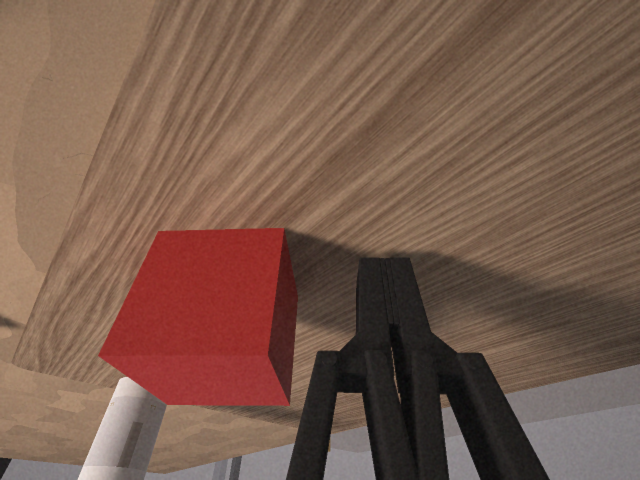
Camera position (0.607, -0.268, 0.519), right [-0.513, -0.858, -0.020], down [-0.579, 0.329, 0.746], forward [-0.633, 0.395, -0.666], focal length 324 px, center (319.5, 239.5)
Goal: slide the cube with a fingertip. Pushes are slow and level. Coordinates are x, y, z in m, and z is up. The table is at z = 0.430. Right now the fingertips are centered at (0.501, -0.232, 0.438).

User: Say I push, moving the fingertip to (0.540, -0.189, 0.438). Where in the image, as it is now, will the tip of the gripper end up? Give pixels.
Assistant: (239, 252)

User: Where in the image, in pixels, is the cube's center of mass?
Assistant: (224, 318)

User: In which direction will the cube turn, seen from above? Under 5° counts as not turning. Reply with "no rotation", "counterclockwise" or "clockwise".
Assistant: counterclockwise

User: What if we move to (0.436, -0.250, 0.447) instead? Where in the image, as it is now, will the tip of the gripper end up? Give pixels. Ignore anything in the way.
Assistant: (466, 342)

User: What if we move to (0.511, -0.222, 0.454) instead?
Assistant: (349, 301)

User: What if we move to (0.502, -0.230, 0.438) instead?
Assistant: (374, 272)
